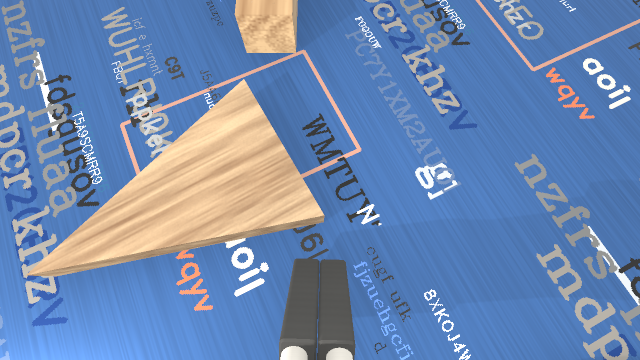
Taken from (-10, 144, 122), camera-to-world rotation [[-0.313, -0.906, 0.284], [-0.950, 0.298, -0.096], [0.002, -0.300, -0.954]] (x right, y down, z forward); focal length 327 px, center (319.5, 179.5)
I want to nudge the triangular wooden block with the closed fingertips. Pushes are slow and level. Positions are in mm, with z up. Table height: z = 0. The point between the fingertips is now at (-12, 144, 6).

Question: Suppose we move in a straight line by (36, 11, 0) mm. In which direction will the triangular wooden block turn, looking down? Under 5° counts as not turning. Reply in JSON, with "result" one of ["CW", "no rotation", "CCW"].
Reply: {"result": "CCW"}
